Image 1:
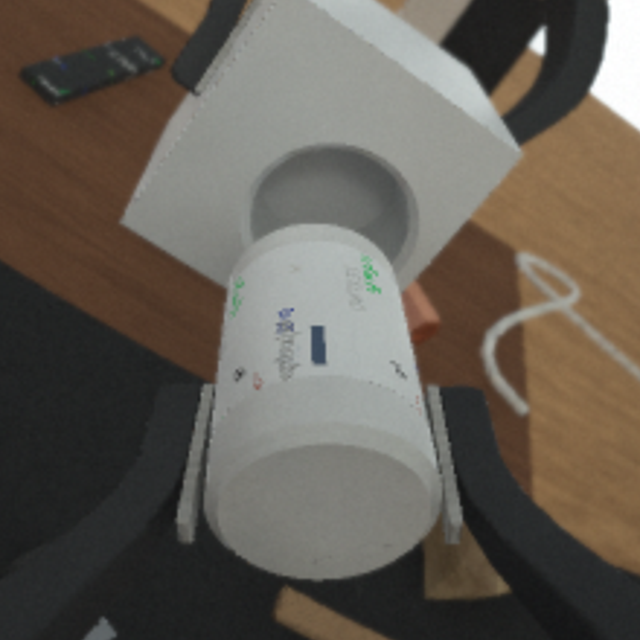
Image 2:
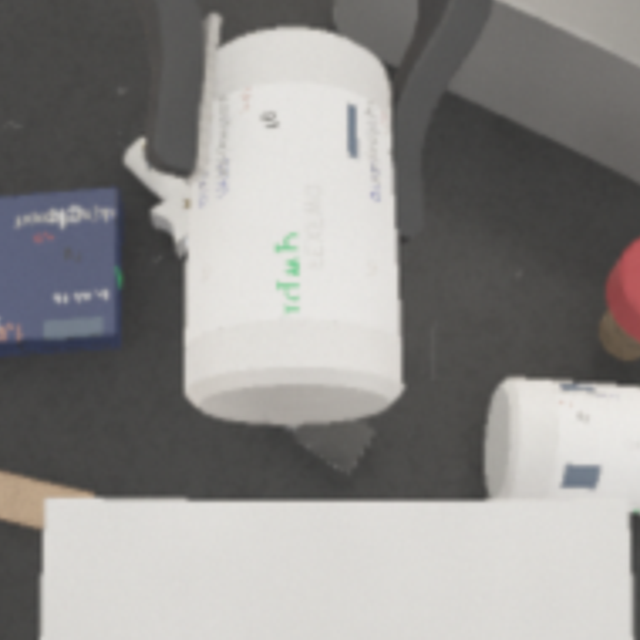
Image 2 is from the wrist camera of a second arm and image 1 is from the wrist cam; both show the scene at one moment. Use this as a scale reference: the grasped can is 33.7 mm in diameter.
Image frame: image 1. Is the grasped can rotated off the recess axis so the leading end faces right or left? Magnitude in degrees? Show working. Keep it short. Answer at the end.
Leading end at [312, 292]
50 mm back along its center line: [321, 472]
If it were straight, that would be at [312, 471]
The difference has a component of 9.6 px right
At about 6.81 px/mm, that's 9.6 / 6.81 = 1.4 mm
Its tail end leans asin(1.4 / 50) = 2° that way, so its leading end points left
So: left, 2 degrees
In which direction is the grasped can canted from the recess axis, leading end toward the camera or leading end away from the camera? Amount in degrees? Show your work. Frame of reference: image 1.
If it were straight, the grasped can would be seen about 33° from end-on
It's seen about 33° from end-on
Its tail end leans 33 - 33 = 0°
So: 0 degrees
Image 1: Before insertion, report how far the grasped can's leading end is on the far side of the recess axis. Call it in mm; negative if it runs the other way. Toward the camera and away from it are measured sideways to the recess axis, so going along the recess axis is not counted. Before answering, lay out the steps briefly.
Image 1: leading end at [312, 292], recess at [330, 226]
Image 2: leading end at [293, 406], recess at [287, 532]
Let g be the gap along the axis, d the offset away from image 1's camera, and s the offset to the right in image 1
s ≈ -3.9 mm
In image 1 it looks 13.1 mm out along the axis: 0.47 g + 0.88 d + 0.02 s = 13.1
In image 2 it looks 19.5 mm out along the axis: 1.0 g - 0.07 d + 0.05 s = 19.5
Solving: g = 20.0 mm, d = 4.3 mm
So: 4.3
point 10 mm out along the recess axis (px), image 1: [330, 249]
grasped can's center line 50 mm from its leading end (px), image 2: [291, 121]
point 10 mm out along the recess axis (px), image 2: [288, 464]
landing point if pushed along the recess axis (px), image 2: [292, 535]
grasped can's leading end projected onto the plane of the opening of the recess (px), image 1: [312, 244]
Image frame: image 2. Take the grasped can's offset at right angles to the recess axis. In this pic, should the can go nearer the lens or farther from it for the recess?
Nearer
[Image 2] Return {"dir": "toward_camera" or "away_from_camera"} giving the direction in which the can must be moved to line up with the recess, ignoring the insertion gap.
{"dir": "toward_camera"}
